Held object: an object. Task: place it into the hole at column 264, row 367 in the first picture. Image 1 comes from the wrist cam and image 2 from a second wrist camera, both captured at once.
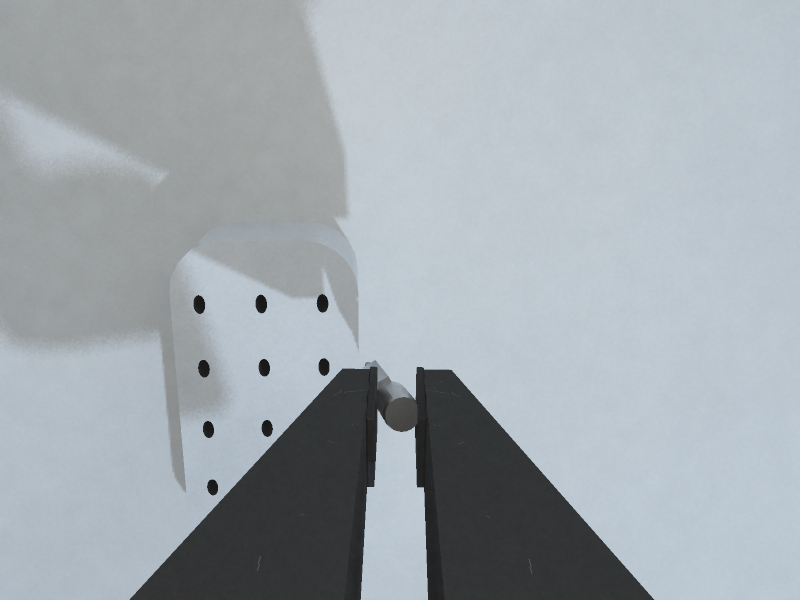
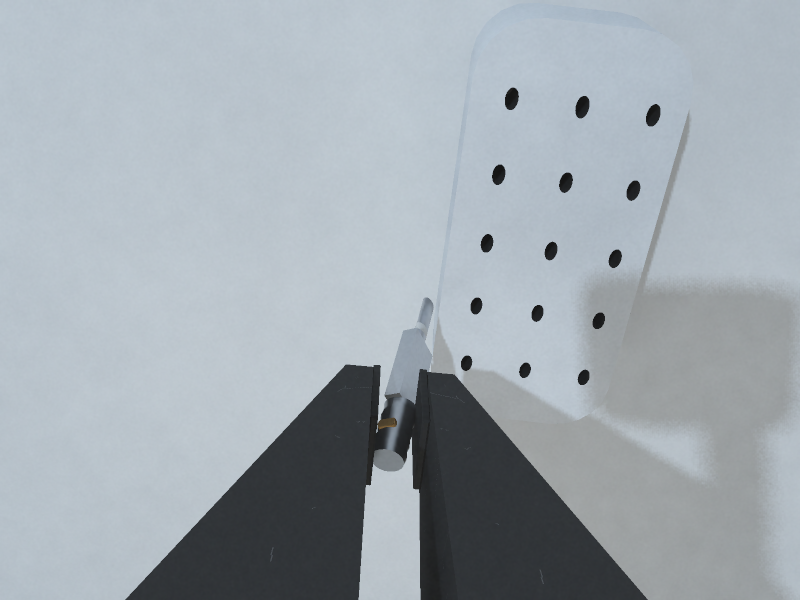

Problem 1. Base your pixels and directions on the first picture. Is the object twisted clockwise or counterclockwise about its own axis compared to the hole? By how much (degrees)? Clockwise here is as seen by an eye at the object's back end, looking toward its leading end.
counterclockwise, 29°

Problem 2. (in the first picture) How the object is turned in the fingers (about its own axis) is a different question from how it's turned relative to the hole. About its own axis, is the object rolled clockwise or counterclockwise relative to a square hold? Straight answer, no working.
counterclockwise

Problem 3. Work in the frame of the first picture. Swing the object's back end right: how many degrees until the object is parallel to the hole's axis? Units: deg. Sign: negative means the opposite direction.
-4

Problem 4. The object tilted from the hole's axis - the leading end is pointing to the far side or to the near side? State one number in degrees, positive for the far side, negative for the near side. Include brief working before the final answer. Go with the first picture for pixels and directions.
Leading end at (370, 369)
30 mm back along its center line: (389, 396)
If it were straight, that would be at (373, 425)
The difference has a component of 29.8 px to the near side
At about 4.69 px/mm, that's 29.8 / 4.69 = 6.4 mm
Its back end leans asin(6.4 / 30) = 12° that way, so its leading end points to the far side
So: 12

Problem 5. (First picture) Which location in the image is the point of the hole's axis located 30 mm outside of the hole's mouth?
(246, 424)

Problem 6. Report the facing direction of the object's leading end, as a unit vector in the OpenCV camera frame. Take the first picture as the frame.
[-0.16, -0.09, 0.98]

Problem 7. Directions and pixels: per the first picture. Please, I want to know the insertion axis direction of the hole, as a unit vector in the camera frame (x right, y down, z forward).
[-0.06, -0.29, 0.96]

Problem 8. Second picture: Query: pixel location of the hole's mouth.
(537, 313)

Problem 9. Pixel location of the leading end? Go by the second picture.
(428, 303)

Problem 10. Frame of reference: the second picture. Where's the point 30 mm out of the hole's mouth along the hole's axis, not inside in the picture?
(551, 389)

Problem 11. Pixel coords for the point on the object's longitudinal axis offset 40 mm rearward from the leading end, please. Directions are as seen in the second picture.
(393, 437)

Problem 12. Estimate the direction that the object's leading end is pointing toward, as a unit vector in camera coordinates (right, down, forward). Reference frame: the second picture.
[0.19, -0.63, 0.76]

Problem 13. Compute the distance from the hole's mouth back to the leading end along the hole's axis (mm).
1.6 mm

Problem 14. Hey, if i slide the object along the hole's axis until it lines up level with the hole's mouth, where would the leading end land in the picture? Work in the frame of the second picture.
(428, 300)

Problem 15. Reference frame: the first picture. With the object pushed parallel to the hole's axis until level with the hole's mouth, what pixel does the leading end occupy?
(370, 366)

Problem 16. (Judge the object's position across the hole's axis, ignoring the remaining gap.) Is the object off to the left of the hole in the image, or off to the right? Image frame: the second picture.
It's off to the left.

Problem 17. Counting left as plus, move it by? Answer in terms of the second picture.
-24.4 mm
